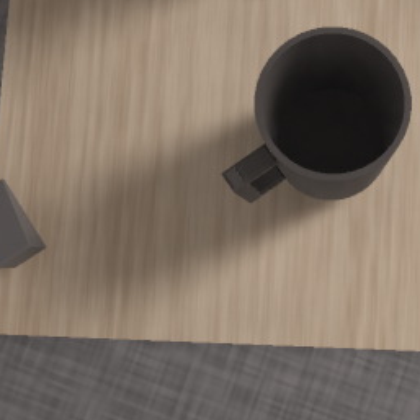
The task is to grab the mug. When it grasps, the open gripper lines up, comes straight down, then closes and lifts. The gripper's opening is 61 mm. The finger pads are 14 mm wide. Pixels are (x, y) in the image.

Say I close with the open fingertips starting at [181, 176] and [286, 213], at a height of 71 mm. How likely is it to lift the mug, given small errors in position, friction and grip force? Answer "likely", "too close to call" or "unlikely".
too close to call
